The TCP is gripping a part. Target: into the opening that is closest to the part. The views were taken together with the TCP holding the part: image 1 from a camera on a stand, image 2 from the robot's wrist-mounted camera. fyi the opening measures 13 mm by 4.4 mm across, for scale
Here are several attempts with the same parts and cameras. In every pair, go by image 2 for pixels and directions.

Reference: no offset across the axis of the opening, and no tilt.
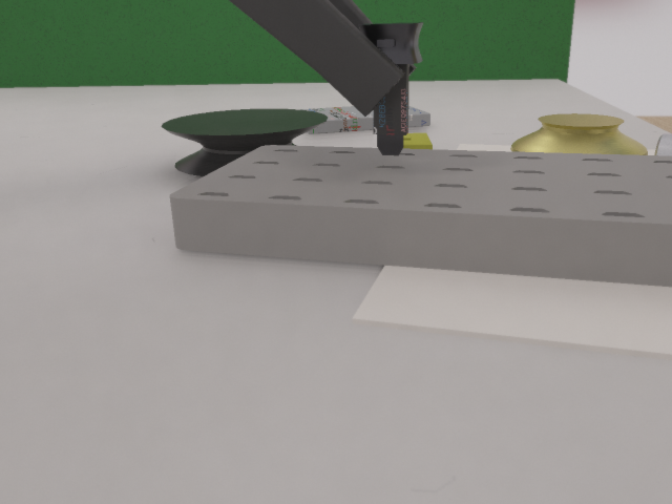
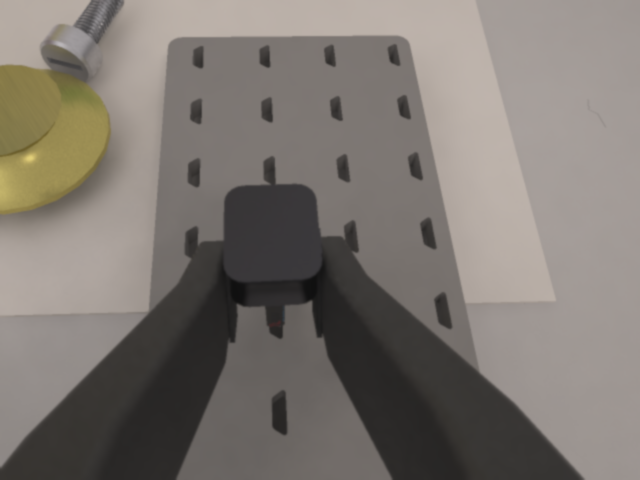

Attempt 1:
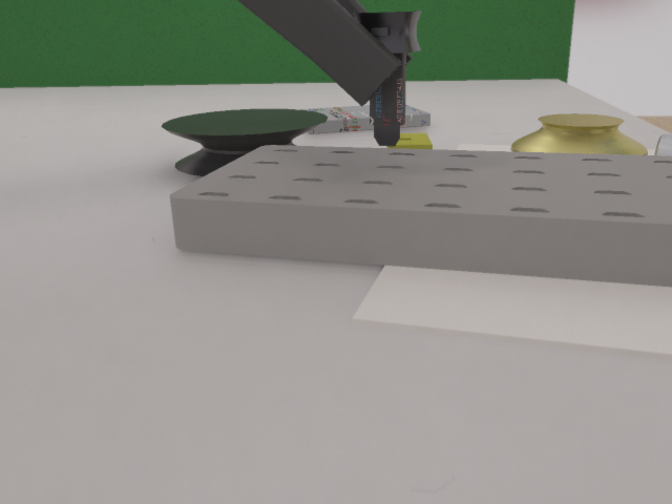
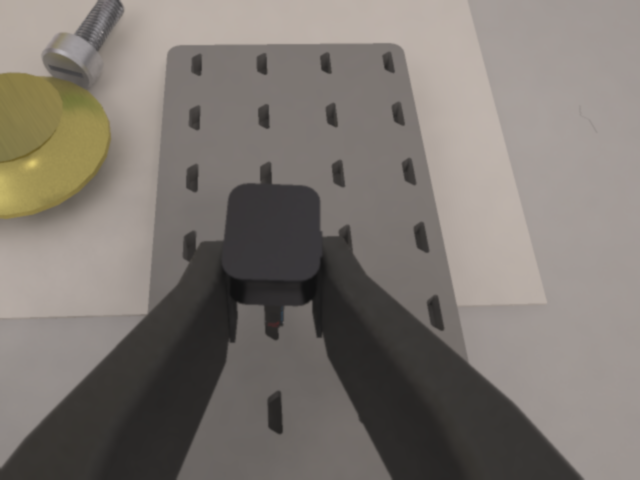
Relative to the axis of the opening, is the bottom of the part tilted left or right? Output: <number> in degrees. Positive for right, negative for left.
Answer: 0.0
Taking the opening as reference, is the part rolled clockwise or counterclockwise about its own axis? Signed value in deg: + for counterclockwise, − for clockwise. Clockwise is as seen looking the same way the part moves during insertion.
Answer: -4.9
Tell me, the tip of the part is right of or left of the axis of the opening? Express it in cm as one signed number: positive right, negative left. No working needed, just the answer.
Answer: +0.16
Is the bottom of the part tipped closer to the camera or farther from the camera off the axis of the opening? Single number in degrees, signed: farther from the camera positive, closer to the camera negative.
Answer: 0.0
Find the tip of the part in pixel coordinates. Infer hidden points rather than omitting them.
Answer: x=276, y=314
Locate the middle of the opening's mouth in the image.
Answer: x=271, y=321
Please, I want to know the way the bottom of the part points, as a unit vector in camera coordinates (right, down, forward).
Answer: [-0.06, 0.47, 0.88]

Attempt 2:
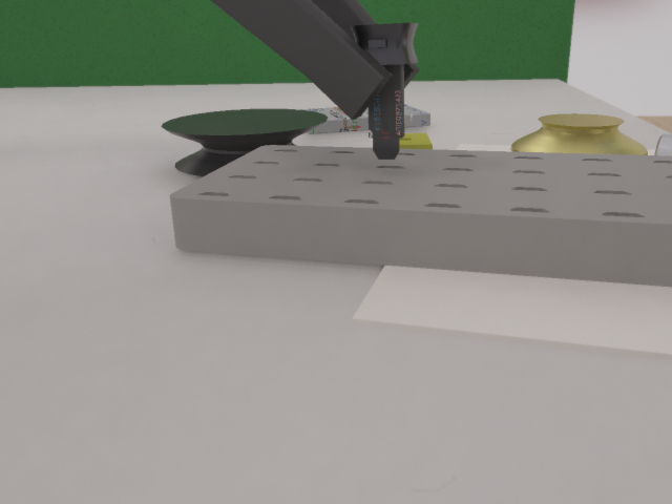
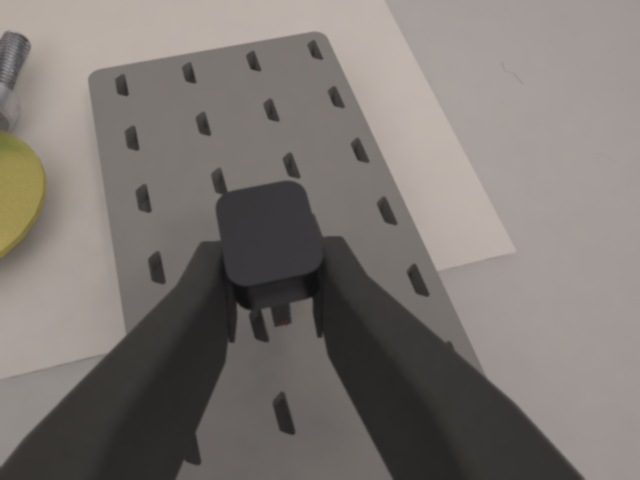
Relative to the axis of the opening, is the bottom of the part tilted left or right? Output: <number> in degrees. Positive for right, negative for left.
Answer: +2.0
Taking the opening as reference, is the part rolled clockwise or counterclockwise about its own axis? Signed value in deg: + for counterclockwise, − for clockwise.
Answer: -3.9
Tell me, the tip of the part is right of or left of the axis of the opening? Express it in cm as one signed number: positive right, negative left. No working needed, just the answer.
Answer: +0.70
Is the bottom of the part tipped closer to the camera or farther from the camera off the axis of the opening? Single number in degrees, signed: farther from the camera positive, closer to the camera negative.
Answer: +2.0
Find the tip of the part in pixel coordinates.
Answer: x=279, y=313
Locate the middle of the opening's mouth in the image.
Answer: x=258, y=324
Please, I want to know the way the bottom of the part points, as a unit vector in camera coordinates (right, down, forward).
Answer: [-0.02, 0.47, 0.88]

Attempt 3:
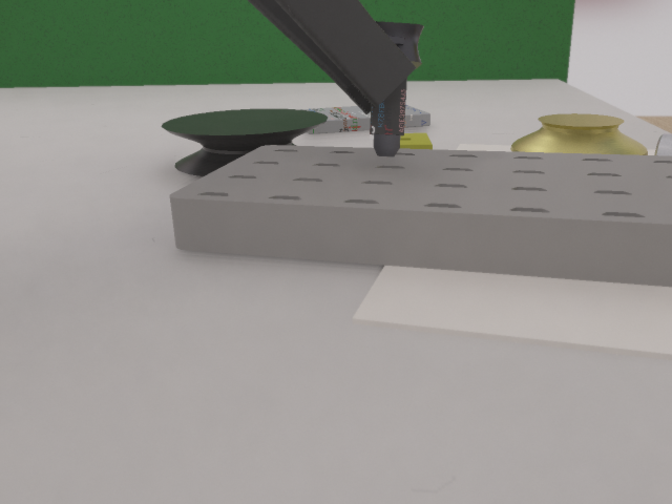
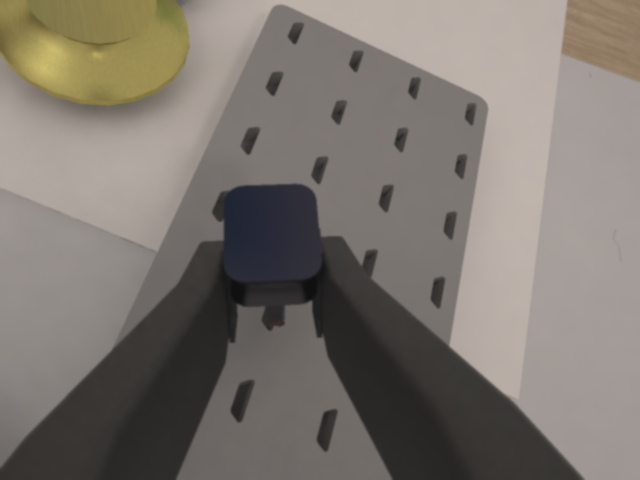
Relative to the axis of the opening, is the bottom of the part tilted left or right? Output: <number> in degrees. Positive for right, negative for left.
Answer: +14.0
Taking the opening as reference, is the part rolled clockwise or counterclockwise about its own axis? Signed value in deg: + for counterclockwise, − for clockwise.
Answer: +19.7
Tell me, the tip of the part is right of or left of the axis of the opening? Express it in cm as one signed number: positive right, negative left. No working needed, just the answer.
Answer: +0.02
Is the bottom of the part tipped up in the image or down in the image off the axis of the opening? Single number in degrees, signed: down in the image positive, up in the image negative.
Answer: +4.2
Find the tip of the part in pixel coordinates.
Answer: x=275, y=313
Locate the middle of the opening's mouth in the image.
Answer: x=271, y=310
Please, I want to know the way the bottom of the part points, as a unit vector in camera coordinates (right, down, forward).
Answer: [-0.06, 0.47, 0.88]

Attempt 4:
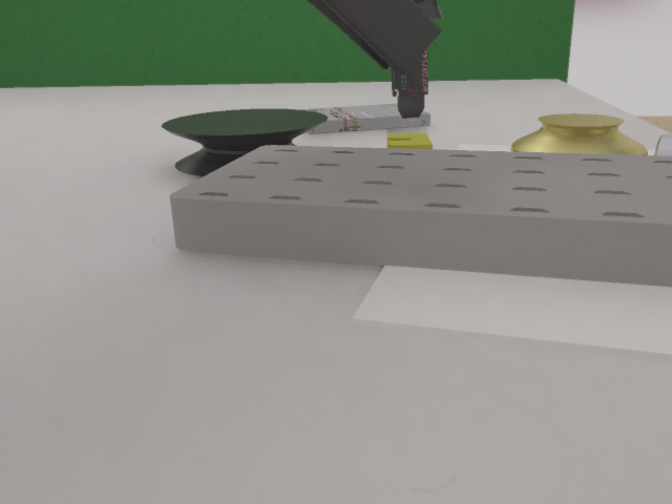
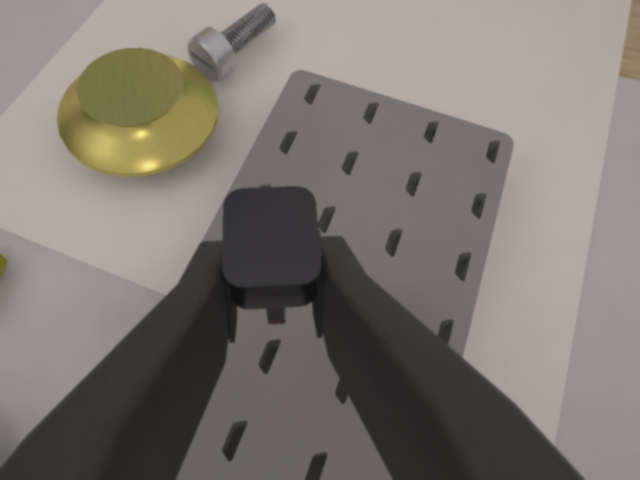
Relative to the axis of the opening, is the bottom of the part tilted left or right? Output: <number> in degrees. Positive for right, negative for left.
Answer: +0.8
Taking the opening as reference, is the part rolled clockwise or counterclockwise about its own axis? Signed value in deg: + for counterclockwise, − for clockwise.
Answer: +24.4
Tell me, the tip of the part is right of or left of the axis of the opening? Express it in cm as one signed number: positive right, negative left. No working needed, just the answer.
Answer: +0.34
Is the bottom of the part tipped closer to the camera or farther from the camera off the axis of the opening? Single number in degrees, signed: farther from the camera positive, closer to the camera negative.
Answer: +2.0
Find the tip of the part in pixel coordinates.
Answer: x=276, y=310
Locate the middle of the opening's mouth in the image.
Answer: x=268, y=355
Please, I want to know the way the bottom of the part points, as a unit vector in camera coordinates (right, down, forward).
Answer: [-0.05, 0.44, 0.90]
